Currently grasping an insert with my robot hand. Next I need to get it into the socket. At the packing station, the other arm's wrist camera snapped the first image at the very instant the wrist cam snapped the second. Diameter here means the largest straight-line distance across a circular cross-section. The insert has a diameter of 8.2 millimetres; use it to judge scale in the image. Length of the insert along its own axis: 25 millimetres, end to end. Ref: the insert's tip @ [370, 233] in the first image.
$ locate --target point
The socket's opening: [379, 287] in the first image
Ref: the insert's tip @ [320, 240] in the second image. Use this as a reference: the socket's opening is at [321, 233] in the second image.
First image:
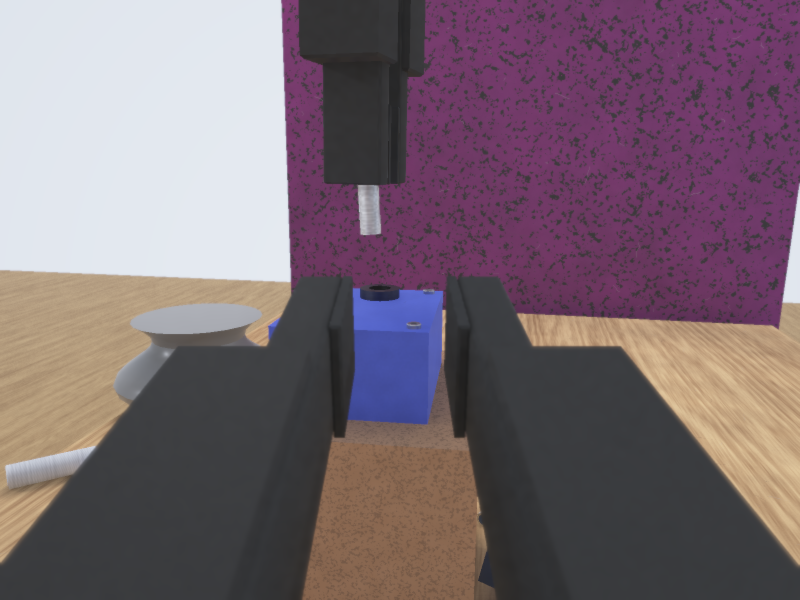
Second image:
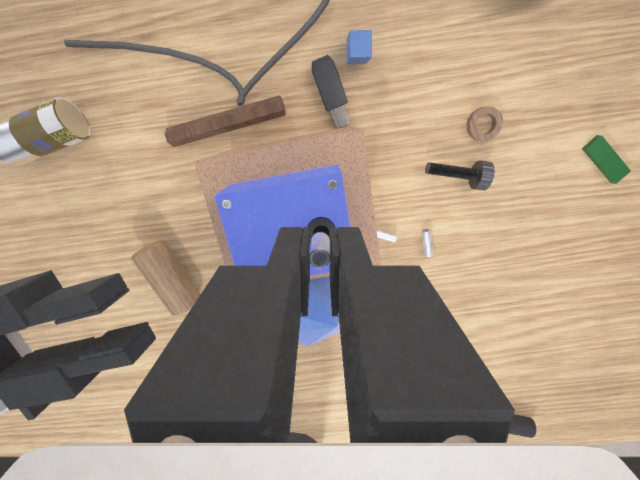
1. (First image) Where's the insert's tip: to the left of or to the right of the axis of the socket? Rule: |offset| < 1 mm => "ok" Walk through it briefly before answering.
Tip at [370, 233], socket at [379, 287]
Gap along the axis ≈ 21.9 mm
Pushed straight in, it lands at [371, 287]
Its miss has a component of 8.6 px to the left
Scale that way ≈ 2.47 px/mm
Offset = 8.6 / 2.47 = 3.5 mm
=> Left
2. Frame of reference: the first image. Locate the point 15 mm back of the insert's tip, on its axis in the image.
[368, 195]
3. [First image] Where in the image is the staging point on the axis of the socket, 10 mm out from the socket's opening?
[379, 263]
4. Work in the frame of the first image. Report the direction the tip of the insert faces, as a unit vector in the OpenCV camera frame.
[0.05, 0.98, 0.21]
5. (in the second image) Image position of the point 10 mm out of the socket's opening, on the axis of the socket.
[321, 239]
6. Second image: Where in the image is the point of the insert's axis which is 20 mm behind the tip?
[319, 255]
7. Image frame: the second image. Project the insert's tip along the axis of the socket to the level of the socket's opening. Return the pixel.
[320, 226]
